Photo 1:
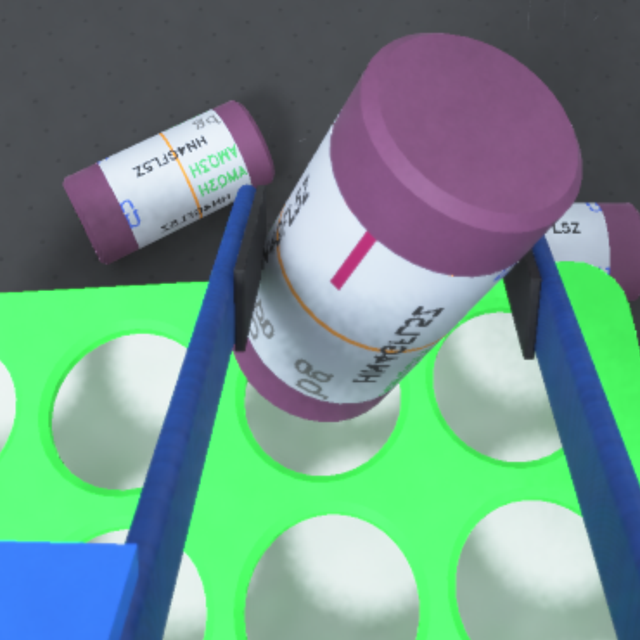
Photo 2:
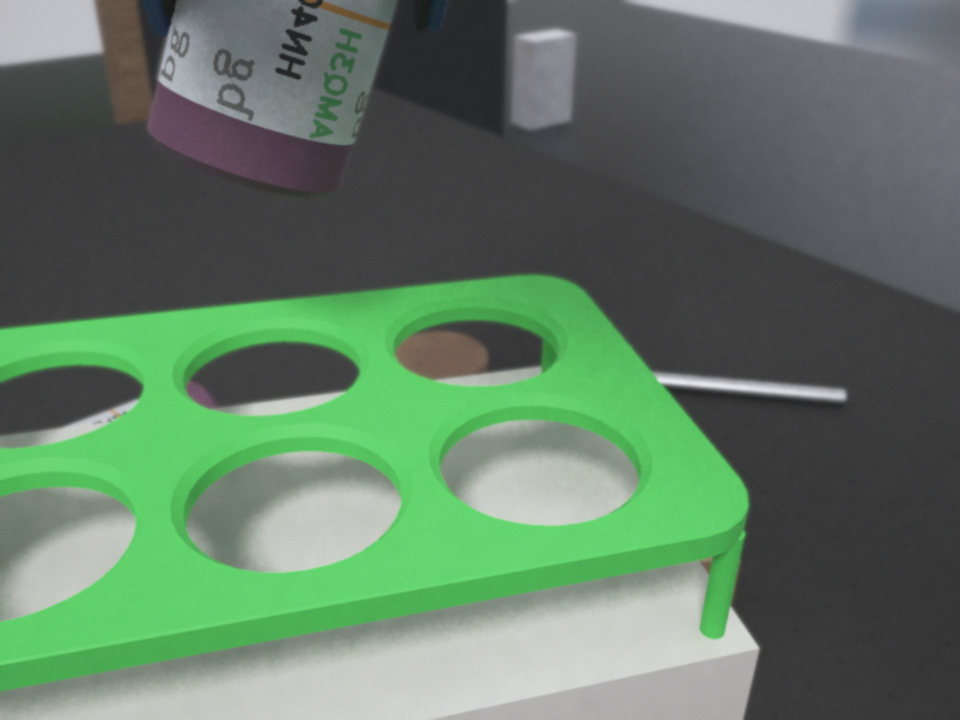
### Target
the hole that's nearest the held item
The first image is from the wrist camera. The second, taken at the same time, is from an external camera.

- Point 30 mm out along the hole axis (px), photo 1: [321, 350]
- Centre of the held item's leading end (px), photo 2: [244, 165]
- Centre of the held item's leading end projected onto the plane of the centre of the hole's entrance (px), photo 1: [318, 403]
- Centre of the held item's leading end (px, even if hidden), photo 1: [314, 335]
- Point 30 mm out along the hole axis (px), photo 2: [259, 240]
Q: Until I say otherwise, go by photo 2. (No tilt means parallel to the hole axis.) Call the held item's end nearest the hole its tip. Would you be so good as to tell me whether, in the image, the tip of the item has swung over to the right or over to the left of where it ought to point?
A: It has swung 21° over to the left.
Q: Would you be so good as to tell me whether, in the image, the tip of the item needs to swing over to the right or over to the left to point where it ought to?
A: It needs to swing 21° over to the right.
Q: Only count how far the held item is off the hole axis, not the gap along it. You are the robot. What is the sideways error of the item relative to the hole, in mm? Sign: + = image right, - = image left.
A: -1.2 mm
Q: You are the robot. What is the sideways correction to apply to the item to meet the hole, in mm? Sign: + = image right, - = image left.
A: +1.2 mm
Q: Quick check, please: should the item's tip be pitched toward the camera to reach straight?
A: No
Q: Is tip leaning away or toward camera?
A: toward
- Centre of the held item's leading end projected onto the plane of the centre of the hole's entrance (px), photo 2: [267, 369]
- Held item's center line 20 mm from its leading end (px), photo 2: [270, 67]
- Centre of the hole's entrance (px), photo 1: [322, 390]
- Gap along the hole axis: 47.6 mm
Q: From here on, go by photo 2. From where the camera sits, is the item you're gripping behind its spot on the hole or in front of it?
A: In front
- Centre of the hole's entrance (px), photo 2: [272, 362]
